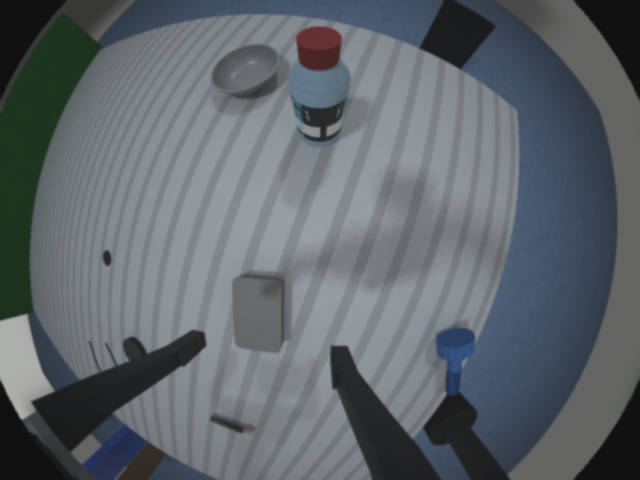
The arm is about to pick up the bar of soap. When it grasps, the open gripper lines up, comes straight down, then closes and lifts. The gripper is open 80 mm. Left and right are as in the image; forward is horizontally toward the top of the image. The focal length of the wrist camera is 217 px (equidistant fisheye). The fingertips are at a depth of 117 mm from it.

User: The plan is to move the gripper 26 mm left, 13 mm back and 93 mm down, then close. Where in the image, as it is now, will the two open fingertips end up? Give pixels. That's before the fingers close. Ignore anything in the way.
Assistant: (227, 311) and (300, 317)

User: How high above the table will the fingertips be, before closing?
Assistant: 10 mm

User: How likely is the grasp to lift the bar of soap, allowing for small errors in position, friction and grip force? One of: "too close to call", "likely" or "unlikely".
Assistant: likely
